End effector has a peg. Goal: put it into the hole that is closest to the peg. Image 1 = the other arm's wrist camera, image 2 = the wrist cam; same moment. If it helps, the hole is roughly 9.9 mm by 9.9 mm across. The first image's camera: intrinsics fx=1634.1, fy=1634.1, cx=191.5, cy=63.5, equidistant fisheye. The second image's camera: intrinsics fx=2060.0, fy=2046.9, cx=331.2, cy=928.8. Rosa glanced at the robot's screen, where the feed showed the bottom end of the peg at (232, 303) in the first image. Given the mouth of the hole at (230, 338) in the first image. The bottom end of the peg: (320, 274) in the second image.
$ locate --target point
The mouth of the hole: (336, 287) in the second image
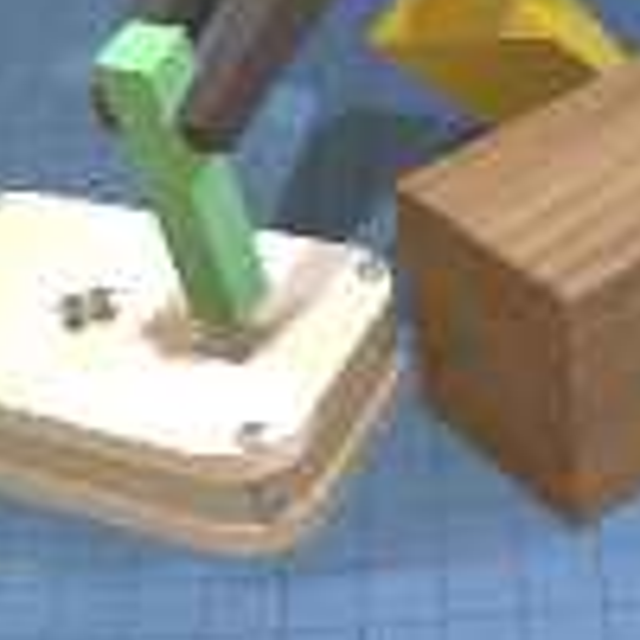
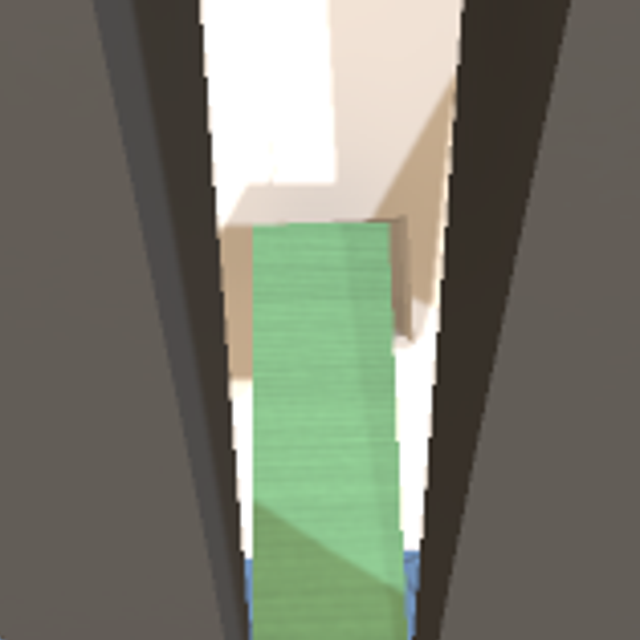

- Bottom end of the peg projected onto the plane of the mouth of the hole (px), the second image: (320, 242)
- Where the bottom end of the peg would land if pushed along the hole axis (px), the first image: (236, 323)
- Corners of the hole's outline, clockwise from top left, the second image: (262, 232), (400, 224), (406, 340), (275, 348)
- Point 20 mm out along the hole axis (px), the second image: (336, 459)
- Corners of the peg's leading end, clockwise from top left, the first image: (222, 276), (272, 289), (243, 332), (193, 318)
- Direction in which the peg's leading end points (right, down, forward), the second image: [-0.02, -0.88, 0.47]
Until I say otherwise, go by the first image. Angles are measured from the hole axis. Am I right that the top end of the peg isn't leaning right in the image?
Yes
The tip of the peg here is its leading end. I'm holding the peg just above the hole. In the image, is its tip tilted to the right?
Yes
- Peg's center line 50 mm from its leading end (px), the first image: (145, 64)
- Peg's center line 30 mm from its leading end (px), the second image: (328, 613)
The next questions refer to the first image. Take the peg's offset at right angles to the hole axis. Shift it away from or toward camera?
Toward
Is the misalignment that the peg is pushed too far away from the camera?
Yes
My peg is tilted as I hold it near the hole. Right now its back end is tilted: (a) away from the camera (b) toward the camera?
b
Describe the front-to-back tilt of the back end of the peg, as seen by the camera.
Leaning toward the camera
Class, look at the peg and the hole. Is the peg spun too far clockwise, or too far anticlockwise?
clockwise
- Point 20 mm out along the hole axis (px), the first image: (208, 236)
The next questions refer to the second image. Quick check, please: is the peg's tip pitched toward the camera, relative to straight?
Yes
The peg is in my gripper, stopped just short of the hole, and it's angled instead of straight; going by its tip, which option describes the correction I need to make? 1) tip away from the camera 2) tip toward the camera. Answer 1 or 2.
1
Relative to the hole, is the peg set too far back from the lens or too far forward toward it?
Too far forward toward the lens, 3.7 mm.
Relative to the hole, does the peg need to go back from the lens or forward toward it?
Back from the lens, 3.7 mm.
